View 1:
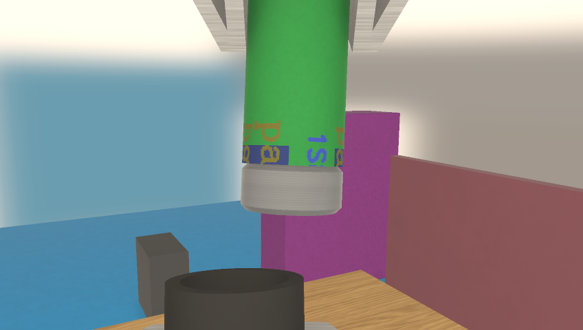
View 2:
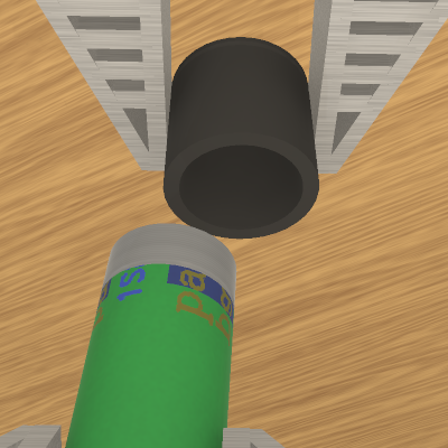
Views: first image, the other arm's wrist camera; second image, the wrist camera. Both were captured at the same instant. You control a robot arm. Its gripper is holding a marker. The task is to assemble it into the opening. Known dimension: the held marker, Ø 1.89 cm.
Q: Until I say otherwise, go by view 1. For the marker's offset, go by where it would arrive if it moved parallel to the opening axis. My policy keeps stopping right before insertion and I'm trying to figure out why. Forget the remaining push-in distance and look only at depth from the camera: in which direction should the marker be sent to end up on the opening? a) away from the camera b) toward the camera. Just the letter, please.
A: b
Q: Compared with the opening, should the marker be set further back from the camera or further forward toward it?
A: Further forward
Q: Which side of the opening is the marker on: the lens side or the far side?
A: the far side
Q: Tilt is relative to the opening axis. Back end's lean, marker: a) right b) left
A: a
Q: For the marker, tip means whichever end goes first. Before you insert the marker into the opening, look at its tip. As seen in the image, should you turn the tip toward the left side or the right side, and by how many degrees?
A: The right side, 3 degrees
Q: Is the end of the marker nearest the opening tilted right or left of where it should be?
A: left
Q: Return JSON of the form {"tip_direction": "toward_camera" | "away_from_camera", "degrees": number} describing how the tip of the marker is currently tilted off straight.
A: {"tip_direction": "away_from_camera", "degrees": 5}
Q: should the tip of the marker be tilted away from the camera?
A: no
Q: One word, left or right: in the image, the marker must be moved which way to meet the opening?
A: left
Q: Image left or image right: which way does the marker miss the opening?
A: Image right
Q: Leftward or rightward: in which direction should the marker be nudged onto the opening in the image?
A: Leftward
